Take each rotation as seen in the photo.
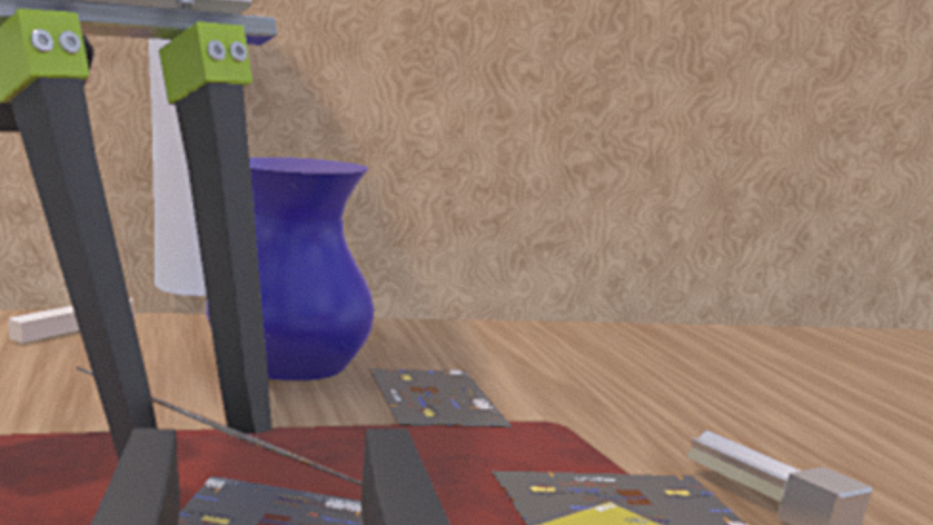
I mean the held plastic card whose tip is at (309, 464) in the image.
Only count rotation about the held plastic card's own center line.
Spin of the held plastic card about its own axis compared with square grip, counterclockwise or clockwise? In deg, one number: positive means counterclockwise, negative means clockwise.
-28

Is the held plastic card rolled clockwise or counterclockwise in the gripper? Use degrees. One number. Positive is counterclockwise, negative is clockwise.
-28
